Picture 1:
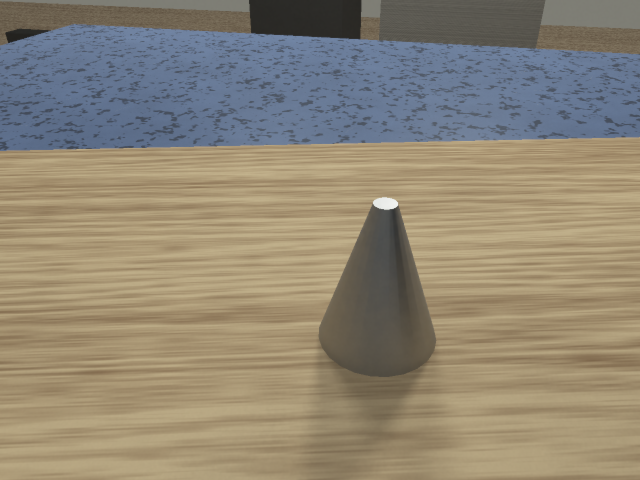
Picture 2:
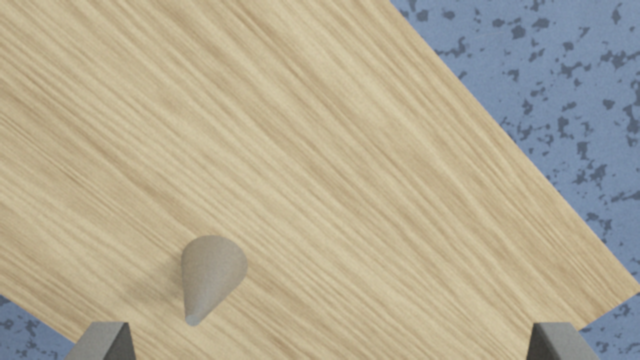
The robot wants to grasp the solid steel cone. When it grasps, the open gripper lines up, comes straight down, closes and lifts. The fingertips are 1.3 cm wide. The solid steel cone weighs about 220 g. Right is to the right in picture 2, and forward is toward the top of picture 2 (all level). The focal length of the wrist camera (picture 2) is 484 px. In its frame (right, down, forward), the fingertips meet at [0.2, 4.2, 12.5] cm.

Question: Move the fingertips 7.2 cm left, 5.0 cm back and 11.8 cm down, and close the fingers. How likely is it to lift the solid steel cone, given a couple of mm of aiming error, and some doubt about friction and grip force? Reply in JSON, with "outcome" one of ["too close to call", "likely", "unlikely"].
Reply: {"outcome": "unlikely"}

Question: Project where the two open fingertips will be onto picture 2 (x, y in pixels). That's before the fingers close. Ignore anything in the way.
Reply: [94, 257] and [288, 257]

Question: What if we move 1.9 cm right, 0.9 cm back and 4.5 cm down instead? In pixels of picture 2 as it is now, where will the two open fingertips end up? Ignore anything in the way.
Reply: [237, 272] and [530, 271]

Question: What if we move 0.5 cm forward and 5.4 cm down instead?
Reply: [186, 224] and [473, 223]

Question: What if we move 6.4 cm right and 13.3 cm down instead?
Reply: [354, 159] and [555, 158]
